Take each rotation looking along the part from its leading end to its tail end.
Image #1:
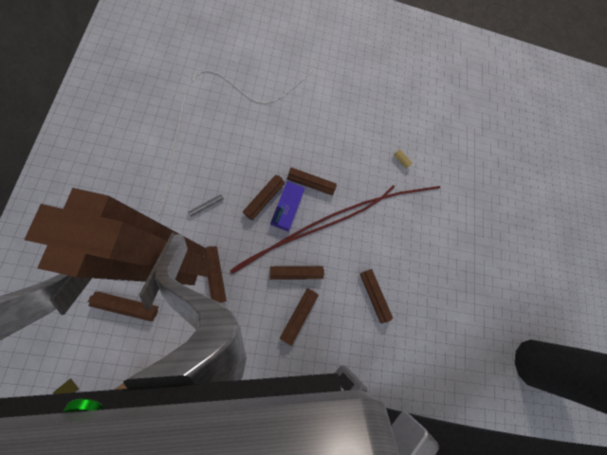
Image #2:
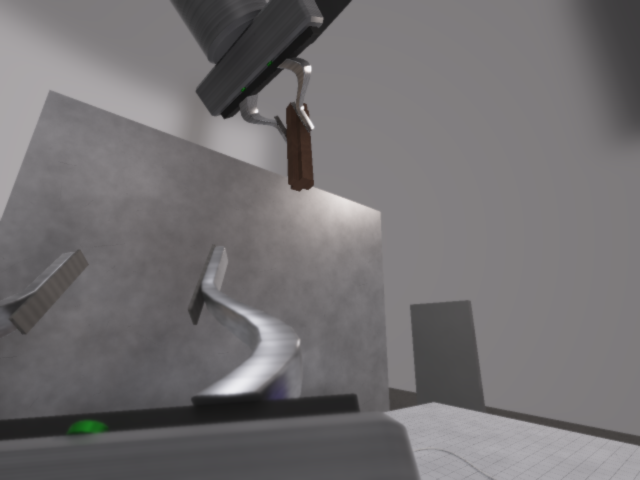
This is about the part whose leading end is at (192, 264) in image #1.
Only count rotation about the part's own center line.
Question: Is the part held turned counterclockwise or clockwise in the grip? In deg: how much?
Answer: counterclockwise, 15°
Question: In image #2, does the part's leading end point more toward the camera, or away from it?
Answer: toward
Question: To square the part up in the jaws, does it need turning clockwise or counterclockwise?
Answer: clockwise
